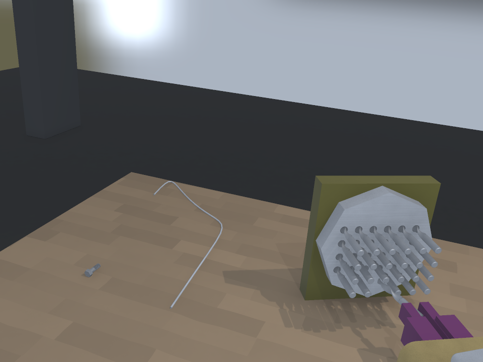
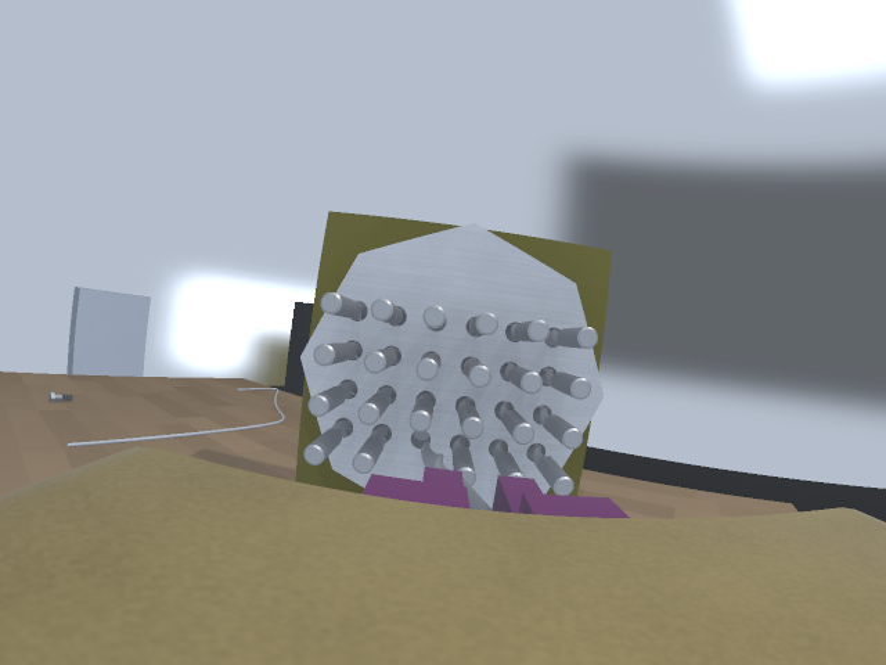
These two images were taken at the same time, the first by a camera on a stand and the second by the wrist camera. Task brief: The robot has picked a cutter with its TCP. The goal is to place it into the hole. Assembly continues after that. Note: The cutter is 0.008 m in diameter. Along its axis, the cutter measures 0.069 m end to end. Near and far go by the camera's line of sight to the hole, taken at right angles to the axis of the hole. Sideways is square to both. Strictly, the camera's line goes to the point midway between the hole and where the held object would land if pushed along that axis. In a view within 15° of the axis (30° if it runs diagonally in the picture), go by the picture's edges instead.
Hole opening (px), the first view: (365, 268)
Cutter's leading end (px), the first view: (378, 280)
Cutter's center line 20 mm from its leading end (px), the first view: (390, 290)
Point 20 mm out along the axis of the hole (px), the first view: (371, 278)
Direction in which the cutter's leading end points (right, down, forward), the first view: [-0.42, -0.40, 0.81]
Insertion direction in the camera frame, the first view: [-0.17, -0.40, 0.90]
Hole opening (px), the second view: (420, 439)
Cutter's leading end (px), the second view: (425, 449)
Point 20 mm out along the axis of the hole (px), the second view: (418, 449)
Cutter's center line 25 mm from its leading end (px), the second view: (442, 470)
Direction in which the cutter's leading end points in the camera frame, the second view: [-0.26, -0.05, 0.96]
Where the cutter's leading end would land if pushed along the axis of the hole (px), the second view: (428, 433)
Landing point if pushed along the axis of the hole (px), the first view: (368, 266)
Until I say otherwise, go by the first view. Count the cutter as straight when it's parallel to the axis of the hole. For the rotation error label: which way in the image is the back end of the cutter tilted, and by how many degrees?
Right, 11°
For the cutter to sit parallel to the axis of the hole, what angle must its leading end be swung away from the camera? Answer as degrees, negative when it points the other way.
11
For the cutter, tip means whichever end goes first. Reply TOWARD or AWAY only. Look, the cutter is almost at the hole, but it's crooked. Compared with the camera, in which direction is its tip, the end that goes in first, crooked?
TOWARD
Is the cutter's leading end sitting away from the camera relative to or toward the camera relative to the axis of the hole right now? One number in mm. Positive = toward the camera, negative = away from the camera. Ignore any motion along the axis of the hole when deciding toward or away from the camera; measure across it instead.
1
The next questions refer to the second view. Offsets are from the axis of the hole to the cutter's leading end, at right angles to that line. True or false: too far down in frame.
False
